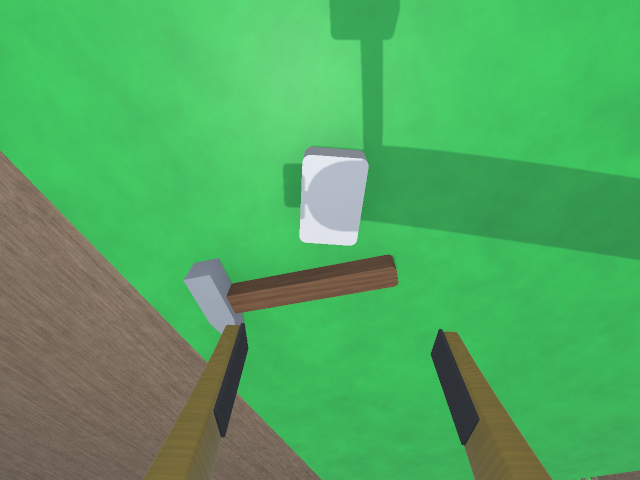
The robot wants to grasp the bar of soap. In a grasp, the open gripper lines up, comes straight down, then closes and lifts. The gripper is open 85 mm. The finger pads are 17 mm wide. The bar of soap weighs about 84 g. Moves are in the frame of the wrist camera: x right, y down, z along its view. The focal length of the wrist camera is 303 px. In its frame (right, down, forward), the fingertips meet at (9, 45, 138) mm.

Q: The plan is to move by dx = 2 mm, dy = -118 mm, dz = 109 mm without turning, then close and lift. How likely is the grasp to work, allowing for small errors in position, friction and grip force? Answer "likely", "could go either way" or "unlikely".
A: could go either way

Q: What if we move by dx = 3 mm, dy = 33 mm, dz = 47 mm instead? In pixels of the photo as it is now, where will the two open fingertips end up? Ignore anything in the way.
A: (269, 366) and (409, 370)

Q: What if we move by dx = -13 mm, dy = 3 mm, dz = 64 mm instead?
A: (250, 309) and (377, 313)
